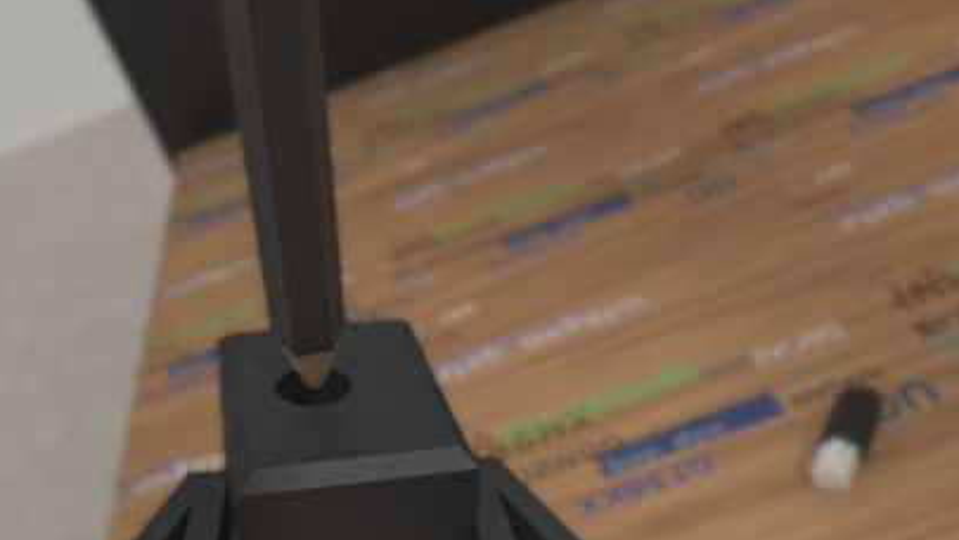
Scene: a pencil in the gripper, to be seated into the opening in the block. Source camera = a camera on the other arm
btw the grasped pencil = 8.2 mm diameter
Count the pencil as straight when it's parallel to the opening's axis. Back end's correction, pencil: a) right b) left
a
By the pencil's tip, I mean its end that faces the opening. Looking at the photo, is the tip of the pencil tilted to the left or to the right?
To the right.
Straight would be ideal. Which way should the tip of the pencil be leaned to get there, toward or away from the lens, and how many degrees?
Toward the lens, 20°
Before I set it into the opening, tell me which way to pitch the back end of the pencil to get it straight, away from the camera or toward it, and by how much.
Away from the camera by 20°
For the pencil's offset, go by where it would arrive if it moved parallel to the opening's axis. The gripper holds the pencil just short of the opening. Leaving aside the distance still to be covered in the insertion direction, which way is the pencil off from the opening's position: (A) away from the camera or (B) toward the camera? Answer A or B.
B
